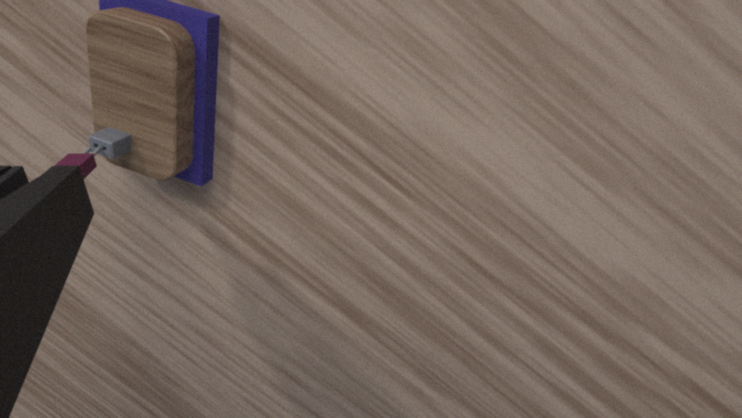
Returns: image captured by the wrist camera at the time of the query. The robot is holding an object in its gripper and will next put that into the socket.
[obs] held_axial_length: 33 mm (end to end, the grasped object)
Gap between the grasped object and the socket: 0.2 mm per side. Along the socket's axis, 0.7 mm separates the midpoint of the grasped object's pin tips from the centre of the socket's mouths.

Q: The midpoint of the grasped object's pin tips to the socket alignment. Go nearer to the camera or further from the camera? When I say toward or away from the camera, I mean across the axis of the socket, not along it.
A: nearer

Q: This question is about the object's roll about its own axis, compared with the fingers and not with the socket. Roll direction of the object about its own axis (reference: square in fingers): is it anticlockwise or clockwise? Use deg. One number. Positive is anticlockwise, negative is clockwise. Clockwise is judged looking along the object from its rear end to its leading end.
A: 0

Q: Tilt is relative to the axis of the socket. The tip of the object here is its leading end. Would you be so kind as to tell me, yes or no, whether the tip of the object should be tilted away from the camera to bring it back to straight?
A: No

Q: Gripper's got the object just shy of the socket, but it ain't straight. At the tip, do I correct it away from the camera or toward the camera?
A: Toward

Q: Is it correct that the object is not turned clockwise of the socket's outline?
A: Yes

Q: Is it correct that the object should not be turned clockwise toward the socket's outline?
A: No

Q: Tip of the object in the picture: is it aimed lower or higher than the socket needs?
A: higher

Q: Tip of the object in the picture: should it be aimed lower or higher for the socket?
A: lower
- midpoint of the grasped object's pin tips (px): (94, 148)
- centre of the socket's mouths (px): (100, 147)
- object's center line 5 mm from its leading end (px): (85, 157)
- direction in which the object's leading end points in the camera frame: [0.00, -0.52, 0.86]
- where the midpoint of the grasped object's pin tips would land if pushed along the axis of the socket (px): (96, 147)
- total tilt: 18°
